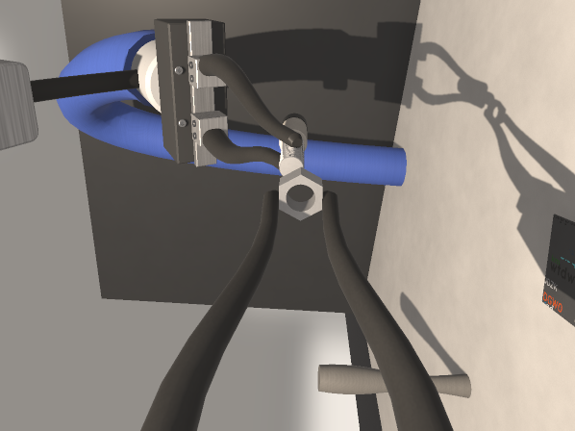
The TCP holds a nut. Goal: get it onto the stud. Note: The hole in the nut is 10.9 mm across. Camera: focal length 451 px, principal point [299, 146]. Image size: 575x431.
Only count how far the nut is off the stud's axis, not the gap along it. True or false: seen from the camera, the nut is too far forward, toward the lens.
False

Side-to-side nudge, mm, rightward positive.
-4 mm

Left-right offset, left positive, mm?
-4 mm

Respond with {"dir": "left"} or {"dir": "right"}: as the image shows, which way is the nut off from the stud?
{"dir": "right"}
